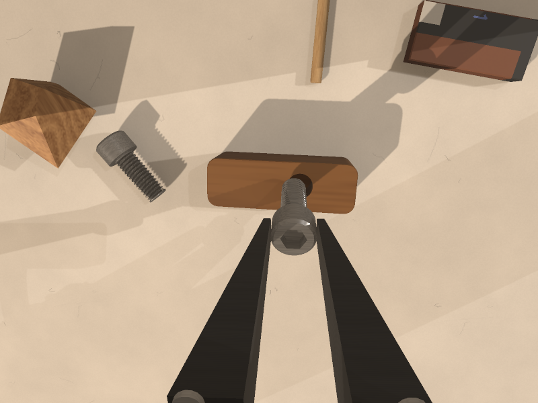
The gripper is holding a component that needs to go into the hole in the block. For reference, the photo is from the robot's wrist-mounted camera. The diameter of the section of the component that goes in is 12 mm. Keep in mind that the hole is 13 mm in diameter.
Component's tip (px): (293, 188)
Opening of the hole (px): (299, 186)
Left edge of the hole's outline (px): (286, 186)
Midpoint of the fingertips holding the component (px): (293, 227)
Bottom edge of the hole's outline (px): (299, 198)
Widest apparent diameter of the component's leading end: 23 px
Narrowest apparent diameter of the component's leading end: 20 px
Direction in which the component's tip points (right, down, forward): [0.06, -0.53, 0.85]
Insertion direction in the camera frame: [0.09, -0.26, 0.96]

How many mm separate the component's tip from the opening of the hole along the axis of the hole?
Unclear when looking along the axis: about 0 to 15 mm. A side view would help.
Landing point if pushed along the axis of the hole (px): (293, 186)
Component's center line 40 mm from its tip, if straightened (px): (291, 211)

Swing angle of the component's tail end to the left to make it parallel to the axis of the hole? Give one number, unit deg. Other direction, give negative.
1

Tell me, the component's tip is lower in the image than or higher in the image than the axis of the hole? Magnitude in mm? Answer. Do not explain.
Lower, 0.1 mm

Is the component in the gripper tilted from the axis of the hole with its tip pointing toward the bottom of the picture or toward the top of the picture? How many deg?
Up, 17°

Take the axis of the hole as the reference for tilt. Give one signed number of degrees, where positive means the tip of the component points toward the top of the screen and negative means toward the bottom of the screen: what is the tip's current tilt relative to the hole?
17
